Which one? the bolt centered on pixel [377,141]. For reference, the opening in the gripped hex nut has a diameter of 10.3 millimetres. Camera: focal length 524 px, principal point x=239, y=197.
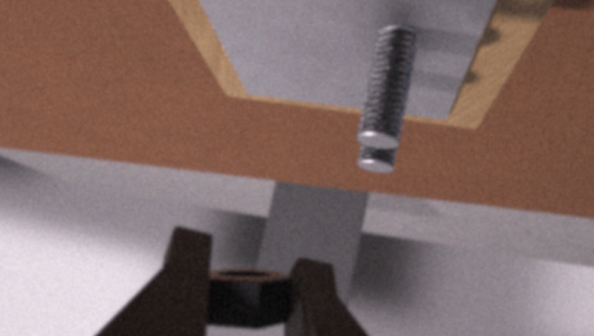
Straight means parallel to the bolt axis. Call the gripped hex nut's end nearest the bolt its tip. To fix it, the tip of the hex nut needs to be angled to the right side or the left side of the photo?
It needs to be angled to the right side.

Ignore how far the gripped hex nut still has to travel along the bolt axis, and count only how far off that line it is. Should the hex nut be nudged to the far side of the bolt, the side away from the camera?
Yes

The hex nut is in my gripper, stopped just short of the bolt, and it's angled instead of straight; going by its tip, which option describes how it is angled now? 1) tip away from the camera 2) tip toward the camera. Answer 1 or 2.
2

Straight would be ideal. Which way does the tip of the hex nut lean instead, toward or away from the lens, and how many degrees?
Toward the lens, 10.2°

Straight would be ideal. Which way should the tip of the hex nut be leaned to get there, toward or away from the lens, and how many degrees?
Away from the lens, 10.2°

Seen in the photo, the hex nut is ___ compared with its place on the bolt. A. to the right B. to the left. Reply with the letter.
B
